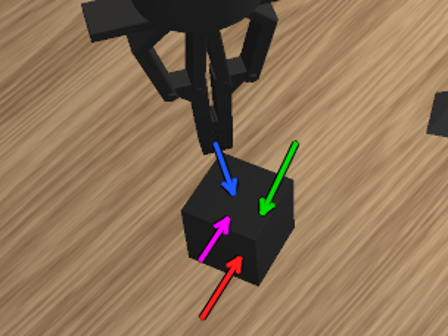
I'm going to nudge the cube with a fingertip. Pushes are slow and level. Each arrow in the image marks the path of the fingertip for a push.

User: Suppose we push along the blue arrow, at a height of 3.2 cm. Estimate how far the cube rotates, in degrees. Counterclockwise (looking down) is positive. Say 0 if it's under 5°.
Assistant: 0
